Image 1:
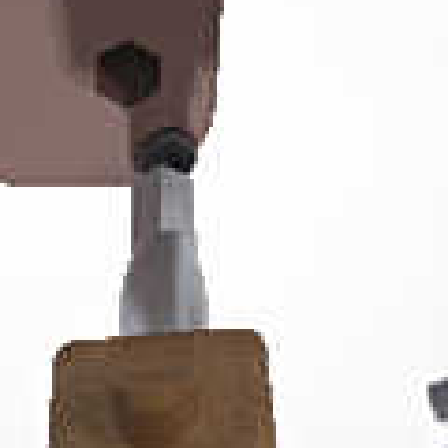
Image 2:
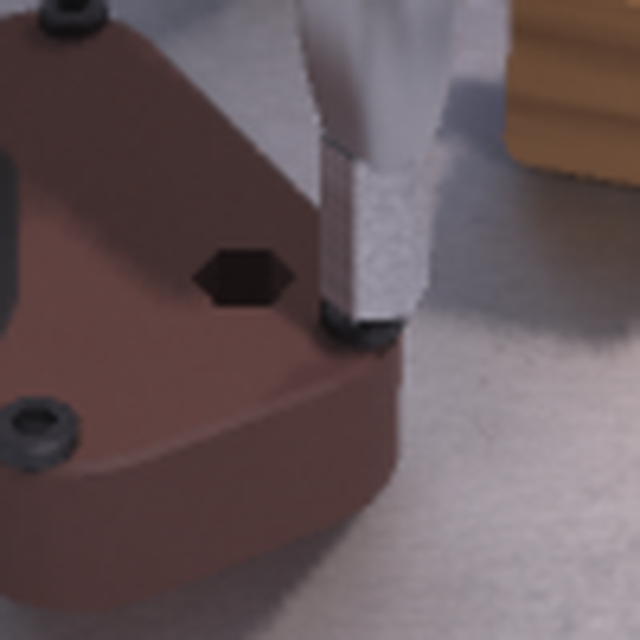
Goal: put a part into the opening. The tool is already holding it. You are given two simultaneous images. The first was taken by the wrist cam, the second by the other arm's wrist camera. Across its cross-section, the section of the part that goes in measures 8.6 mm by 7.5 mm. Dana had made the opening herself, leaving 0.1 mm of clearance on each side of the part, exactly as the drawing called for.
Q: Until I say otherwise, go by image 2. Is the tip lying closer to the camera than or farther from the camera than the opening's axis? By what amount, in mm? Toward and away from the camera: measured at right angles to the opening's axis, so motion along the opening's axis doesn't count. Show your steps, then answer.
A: Image 2: tip at (375, 291), opening at (244, 277)
Image 1: tip at (163, 194), opening at (127, 74)
Let g be the gap along the axis, d the offset away from image 2's camera, and s the offset to the right in image 2
s ≈ 10.6 mm
In image 2 it looks -1.4 mm out along the axis: 0.8 g + 0.6 d - 0.02 s = -1.4
In image 1 it looks 14.1 mm out along the axis: 0.44 g - 0.78 d + 0.45 s = 14.1
Solving: g = 5.3 mm, d = -9.0 mm
So: closer, 9.0 mm

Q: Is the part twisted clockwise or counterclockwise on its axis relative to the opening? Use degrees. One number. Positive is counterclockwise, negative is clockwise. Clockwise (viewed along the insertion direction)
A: 7

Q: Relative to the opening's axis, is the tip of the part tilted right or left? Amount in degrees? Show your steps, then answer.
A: Tip at (375, 291)
20 mm back along its center line: (377, 78)
If it were straight, that would be at (377, 78)
The difference has a component of 0.2 px left
At about 13.43 px/mm, that's 0.2 / 13.43 = 0.0 mm
Its tail end leans asin(0.0 / 20) = 0° that way
So: 0°
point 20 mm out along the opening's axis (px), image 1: (125, 158)
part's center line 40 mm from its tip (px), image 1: (167, 397)
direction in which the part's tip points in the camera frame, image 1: [0.04, -0.66, 0.75]
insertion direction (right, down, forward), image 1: [0.04, -0.66, 0.75]
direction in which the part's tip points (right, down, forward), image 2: [0.00, 0.85, 0.53]
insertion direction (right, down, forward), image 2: [0.00, 0.85, 0.53]
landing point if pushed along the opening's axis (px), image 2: (374, 343)
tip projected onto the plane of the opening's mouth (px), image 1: (163, 173)
